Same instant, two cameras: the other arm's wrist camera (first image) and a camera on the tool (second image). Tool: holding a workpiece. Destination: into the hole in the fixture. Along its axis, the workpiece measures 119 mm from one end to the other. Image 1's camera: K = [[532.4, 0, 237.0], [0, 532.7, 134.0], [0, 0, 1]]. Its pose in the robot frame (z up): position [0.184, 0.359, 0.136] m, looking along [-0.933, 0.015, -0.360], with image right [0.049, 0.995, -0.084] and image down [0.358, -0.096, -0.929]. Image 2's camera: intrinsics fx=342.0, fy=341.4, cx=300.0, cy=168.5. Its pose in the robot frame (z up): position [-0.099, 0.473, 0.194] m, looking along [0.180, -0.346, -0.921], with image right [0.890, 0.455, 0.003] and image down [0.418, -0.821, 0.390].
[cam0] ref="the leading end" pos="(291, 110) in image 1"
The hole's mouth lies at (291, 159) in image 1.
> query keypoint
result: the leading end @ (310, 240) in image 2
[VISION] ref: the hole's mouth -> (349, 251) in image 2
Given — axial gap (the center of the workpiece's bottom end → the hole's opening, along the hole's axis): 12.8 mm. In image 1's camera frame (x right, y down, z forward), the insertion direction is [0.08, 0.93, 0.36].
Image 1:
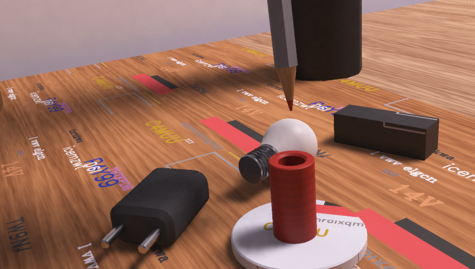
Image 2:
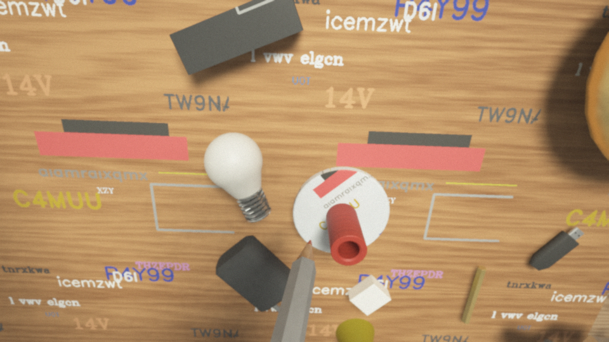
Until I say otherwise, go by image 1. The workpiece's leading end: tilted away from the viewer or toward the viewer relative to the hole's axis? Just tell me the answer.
Toward
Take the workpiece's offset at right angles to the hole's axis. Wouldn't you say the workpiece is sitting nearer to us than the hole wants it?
No
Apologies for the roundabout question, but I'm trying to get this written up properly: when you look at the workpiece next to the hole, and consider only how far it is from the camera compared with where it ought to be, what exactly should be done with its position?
Move it closer to the camera
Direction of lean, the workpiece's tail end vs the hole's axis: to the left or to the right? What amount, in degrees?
3° left
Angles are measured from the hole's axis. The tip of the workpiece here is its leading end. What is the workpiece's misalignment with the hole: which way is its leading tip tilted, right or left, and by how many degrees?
Right, 3 degrees
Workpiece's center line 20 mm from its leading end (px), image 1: (286, 68)
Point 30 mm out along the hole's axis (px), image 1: (287, 92)
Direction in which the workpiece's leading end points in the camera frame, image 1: [0.13, 0.97, 0.22]
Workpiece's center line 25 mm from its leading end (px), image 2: (303, 273)
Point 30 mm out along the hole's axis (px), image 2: (357, 291)
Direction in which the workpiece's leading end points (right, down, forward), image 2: [0.15, -0.35, 0.92]
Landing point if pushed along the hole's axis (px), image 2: (309, 226)
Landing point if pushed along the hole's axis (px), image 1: (292, 136)
